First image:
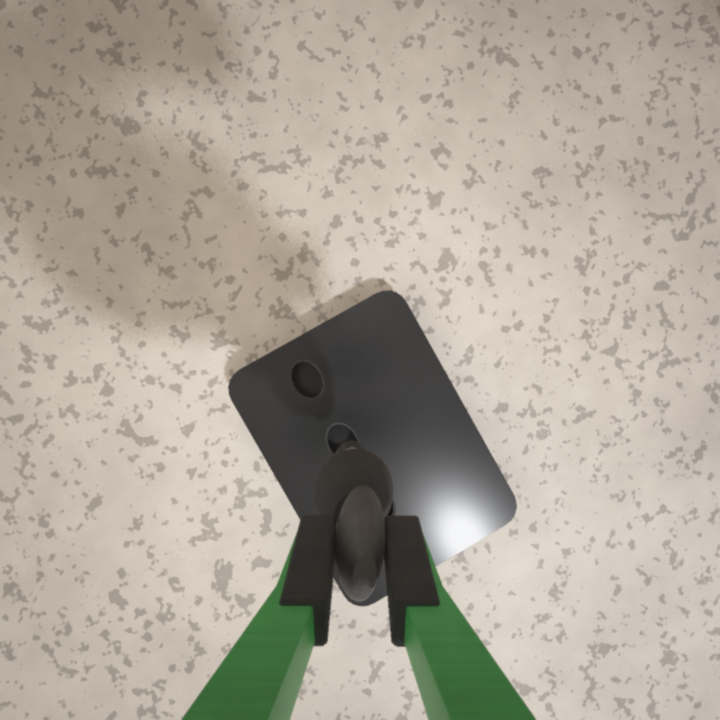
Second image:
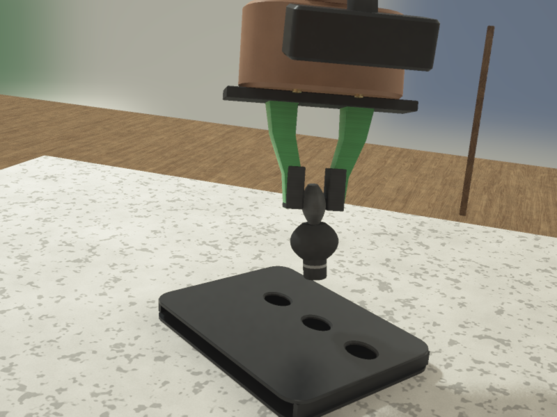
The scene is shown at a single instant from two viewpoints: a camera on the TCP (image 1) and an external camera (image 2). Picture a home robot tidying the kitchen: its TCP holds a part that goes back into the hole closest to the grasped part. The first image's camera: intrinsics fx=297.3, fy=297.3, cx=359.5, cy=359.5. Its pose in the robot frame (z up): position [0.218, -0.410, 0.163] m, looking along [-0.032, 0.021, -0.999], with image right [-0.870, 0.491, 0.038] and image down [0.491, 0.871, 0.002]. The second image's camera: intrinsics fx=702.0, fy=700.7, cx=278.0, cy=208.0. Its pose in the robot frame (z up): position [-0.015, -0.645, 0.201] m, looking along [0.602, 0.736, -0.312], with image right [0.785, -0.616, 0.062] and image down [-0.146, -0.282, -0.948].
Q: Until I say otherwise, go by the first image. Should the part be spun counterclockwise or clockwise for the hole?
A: Counterclockwise
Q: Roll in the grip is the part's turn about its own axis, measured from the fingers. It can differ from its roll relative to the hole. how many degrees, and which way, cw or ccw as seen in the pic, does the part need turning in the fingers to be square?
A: 5.5° ccw
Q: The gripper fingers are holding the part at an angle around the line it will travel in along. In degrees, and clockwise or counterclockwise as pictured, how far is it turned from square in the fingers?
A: 5.5 degrees, clockwise
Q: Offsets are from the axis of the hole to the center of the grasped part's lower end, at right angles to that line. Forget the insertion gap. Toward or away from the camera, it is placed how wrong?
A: Too much toward the camera
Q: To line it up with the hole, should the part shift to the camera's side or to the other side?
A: the other side
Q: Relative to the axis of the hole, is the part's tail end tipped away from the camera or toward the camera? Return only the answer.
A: Away
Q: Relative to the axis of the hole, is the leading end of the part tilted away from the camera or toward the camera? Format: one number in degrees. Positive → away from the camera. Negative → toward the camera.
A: -11.1
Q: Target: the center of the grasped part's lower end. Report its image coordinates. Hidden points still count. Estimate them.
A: (349, 460)
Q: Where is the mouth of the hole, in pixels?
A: (342, 442)
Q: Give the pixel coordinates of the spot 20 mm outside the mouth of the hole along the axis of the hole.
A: (341, 455)
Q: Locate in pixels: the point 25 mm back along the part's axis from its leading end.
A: (354, 500)
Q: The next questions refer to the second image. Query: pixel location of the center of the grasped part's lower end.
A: (315, 276)
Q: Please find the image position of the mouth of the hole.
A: (316, 322)
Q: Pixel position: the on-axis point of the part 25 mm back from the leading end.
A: (314, 233)
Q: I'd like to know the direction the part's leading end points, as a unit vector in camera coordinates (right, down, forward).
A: [0.03, 0.99, 0.13]
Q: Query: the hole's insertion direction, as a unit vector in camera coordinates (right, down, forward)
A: [-0.06, 0.95, 0.31]
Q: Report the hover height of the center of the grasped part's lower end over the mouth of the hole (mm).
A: 29.8 mm
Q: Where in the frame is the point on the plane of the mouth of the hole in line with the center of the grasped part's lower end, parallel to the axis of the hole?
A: (311, 323)
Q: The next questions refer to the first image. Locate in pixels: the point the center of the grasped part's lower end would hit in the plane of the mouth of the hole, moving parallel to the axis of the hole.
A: (349, 440)
